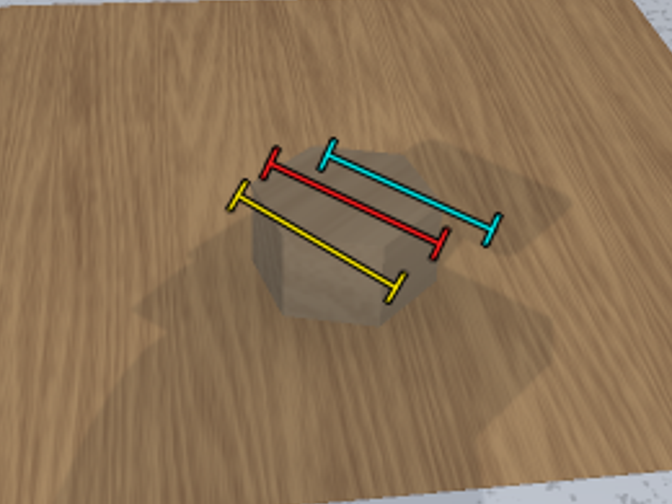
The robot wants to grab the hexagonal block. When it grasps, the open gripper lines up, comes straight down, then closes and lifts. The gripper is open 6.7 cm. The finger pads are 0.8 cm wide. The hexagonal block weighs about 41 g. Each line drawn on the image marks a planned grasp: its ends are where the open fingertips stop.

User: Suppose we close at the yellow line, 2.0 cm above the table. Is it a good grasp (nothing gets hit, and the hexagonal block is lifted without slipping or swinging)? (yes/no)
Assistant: yes
